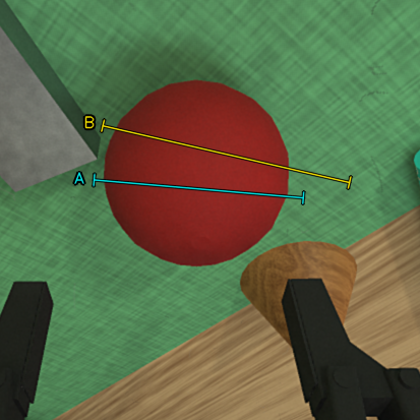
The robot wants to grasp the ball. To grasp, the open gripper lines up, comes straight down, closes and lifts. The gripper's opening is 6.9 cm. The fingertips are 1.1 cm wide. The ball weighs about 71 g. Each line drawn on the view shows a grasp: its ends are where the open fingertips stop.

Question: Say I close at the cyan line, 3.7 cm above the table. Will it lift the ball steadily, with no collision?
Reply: Yes.
